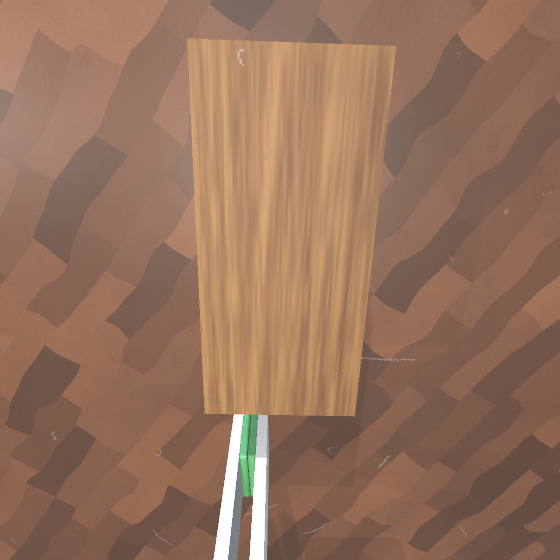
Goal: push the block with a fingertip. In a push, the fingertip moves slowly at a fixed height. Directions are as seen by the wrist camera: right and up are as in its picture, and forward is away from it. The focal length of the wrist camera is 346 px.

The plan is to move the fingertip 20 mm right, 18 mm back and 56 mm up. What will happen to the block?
It slides, and turns counterclockwise by about 10° (seen from above).
